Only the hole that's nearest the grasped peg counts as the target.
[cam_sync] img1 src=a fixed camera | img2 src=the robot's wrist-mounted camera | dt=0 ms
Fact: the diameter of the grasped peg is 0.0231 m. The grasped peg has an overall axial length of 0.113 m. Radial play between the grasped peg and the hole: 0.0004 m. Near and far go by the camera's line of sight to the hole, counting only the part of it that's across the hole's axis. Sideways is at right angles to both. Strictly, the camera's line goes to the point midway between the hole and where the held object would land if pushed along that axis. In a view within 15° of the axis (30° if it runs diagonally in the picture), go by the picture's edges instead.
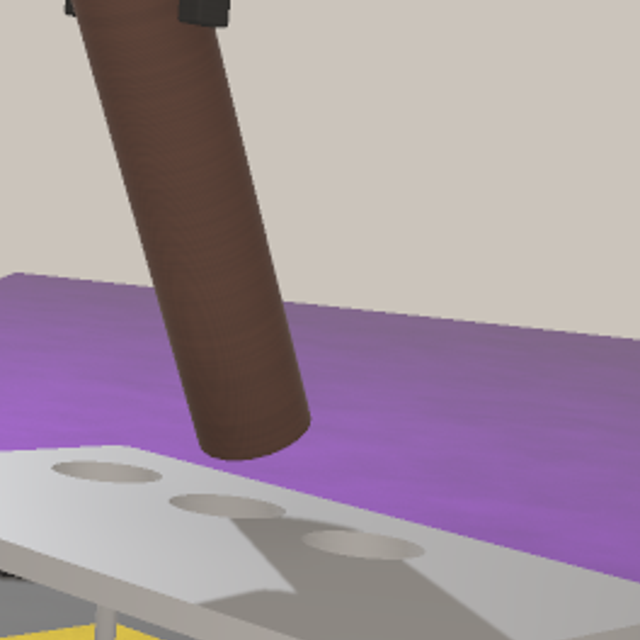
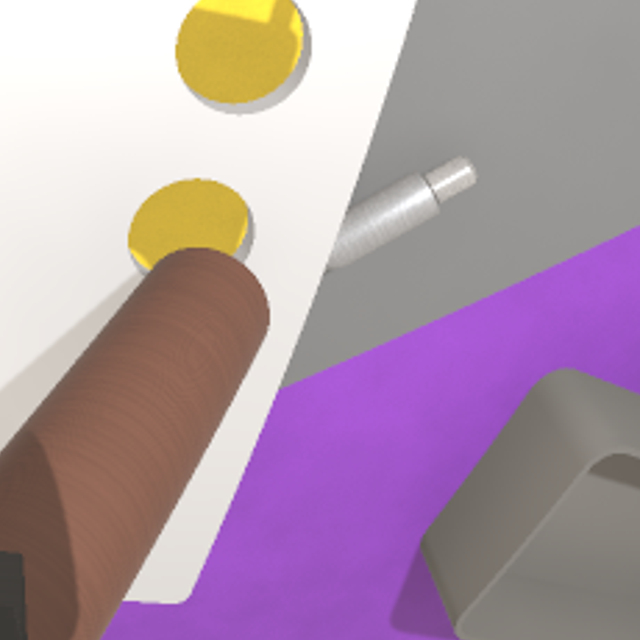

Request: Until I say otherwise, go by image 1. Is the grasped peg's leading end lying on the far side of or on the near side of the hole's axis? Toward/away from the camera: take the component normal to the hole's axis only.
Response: near side
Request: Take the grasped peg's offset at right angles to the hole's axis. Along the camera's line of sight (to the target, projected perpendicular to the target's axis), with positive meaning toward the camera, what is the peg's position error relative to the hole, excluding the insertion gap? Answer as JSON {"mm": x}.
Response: {"mm": 3.0}
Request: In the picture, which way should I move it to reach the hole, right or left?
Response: left
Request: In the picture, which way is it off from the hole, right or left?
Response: right
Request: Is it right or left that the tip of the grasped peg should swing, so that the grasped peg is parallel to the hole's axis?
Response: left
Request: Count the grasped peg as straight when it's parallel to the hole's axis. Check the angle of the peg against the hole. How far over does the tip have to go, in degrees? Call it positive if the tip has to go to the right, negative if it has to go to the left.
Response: -18°
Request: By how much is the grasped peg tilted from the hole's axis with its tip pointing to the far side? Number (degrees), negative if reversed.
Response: 23
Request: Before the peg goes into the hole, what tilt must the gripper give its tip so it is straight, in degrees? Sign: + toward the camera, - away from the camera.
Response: +23°
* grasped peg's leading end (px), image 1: (254, 429)
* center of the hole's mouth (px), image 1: (227, 506)
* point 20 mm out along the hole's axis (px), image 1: (237, 408)
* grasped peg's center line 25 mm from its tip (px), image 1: (225, 319)
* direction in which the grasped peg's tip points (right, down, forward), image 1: [0.19, 0.82, 0.54]
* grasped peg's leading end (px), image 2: (205, 308)
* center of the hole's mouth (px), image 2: (192, 237)
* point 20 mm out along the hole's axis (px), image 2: (214, 294)
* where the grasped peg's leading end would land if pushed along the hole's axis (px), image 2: (188, 260)
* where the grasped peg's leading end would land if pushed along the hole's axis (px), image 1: (246, 510)
